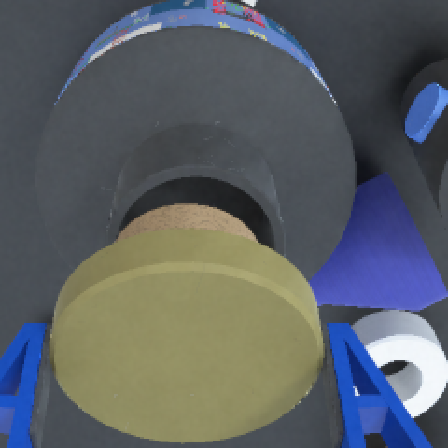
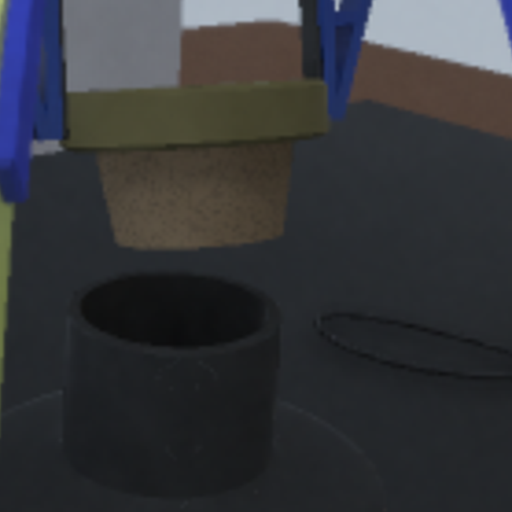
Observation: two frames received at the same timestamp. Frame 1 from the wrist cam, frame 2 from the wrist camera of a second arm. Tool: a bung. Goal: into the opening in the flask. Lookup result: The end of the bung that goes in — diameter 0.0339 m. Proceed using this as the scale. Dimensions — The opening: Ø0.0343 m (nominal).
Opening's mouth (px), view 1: (195, 250)
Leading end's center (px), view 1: (186, 263)
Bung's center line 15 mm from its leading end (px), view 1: (186, 318)
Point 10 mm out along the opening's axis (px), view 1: (195, 273)
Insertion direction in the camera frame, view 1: [0.01, -0.41, 0.91]
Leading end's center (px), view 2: (199, 236)
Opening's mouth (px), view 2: (174, 308)
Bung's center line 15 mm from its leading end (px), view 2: (195, 151)
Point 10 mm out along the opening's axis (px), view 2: (177, 255)
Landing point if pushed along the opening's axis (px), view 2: (195, 317)
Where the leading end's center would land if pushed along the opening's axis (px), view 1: (187, 228)
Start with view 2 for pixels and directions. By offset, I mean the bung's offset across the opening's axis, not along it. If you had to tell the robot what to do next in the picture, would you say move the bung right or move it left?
I'd say move it left.
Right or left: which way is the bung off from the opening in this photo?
It's off to the right.
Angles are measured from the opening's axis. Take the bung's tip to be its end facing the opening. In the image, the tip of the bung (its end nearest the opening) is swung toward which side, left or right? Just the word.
right
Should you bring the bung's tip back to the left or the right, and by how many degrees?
The left, 6°
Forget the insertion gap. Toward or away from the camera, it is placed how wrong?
Too much toward the camera
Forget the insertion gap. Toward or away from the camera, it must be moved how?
Away from the camera
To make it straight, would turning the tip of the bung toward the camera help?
No
